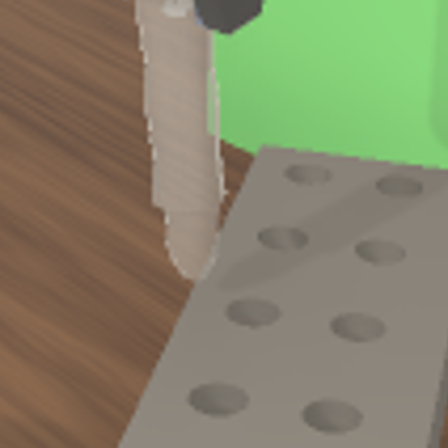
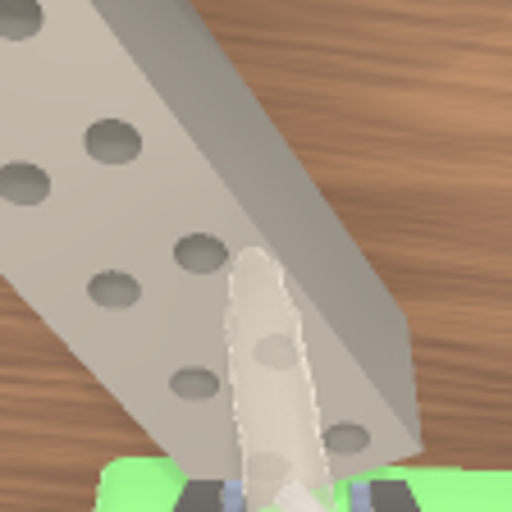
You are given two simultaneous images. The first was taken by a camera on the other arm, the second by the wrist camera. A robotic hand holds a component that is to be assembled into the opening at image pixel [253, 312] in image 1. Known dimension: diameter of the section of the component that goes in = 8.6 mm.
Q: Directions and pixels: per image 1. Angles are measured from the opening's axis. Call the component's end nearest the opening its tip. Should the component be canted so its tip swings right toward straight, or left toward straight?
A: Left

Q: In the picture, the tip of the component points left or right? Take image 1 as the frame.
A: right

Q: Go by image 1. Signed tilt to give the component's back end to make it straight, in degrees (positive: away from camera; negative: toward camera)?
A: -5.4°

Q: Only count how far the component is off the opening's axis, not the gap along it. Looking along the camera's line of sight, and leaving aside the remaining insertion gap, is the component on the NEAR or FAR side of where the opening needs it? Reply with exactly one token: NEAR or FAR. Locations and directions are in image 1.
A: FAR

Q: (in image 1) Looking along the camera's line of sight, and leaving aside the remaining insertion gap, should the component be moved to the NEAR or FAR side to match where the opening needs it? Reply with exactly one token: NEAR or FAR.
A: NEAR

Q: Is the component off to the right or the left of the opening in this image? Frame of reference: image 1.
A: The left

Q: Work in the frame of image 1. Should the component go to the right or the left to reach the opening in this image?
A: The right

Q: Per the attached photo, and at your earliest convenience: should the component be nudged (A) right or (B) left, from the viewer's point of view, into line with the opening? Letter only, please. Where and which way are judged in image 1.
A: A
